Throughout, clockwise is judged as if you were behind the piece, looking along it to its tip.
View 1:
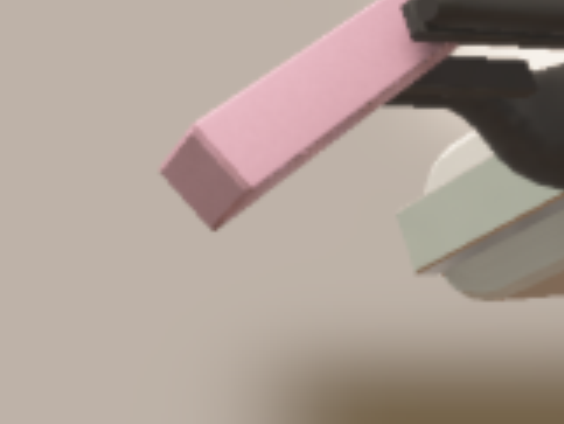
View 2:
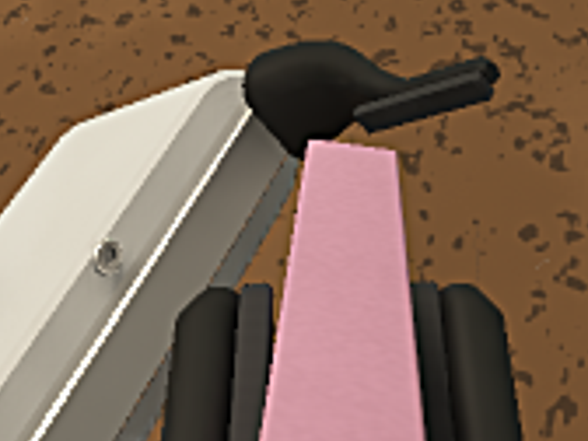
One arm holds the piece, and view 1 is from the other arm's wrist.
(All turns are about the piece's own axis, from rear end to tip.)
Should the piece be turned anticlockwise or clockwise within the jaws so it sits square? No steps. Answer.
Anticlockwise

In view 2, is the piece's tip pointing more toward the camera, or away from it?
Away

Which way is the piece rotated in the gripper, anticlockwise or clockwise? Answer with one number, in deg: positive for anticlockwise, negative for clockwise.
-8
